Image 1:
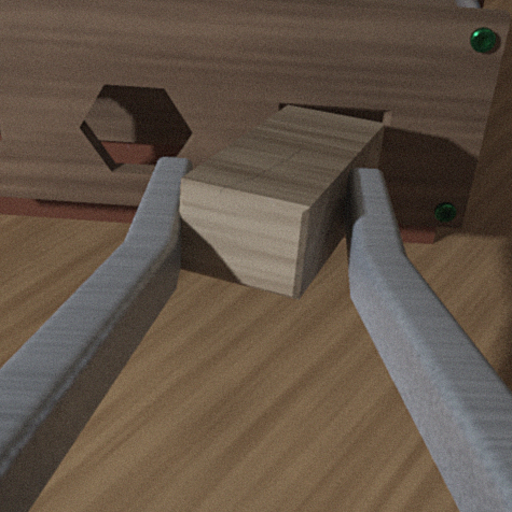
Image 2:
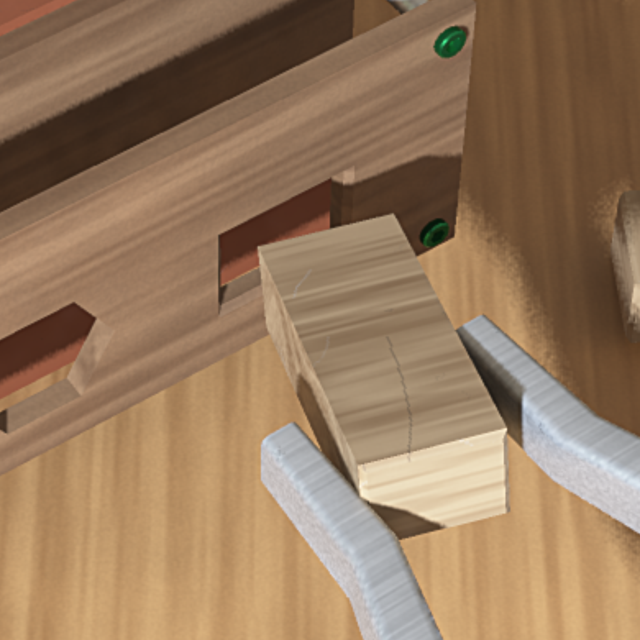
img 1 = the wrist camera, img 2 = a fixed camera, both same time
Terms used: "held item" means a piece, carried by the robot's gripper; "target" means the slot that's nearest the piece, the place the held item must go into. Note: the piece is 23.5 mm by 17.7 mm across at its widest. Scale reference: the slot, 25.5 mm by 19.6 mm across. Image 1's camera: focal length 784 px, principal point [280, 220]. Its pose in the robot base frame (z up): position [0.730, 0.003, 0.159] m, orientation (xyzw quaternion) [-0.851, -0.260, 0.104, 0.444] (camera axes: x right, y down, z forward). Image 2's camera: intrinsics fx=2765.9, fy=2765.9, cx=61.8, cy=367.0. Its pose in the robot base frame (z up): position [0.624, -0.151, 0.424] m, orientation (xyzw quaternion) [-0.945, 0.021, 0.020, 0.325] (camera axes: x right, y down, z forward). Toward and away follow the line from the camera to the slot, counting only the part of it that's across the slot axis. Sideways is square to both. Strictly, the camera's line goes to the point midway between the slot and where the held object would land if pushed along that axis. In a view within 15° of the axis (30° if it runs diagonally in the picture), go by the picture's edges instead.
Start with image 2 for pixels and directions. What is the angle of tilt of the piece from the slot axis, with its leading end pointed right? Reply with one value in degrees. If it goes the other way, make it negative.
11
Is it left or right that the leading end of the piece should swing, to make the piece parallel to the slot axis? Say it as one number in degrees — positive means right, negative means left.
-11
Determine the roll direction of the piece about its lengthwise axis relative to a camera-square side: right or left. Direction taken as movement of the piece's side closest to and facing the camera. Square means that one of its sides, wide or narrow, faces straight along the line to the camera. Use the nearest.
Right
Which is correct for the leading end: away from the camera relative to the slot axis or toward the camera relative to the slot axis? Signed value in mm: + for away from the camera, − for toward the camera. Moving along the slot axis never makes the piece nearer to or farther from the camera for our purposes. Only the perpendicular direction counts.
-6.2
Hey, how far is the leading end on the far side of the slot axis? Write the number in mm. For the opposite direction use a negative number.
-6.2
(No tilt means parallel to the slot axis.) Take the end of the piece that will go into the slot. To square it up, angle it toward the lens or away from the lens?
Toward the lens
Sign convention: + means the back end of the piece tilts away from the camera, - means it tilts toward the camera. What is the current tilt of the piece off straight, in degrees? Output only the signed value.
-19
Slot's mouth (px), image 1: [331, 145]
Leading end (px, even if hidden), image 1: [332, 148]
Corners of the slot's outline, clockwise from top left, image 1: [283, 107], [386, 114], [376, 180], [279, 174]
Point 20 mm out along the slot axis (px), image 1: [332, 188]
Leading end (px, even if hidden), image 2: [327, 267]
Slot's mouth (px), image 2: [286, 242]
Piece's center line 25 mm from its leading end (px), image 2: [372, 358]
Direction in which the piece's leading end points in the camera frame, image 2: [-0.21, -0.62, 0.76]
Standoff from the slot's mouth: 13.1 mm
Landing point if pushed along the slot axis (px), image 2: [283, 218]
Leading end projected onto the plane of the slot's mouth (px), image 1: [331, 122]
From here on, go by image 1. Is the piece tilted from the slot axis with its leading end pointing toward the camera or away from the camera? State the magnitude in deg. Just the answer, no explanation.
14° away
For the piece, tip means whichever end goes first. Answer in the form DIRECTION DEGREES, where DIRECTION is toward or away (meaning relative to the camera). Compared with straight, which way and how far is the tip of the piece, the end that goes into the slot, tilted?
away 14
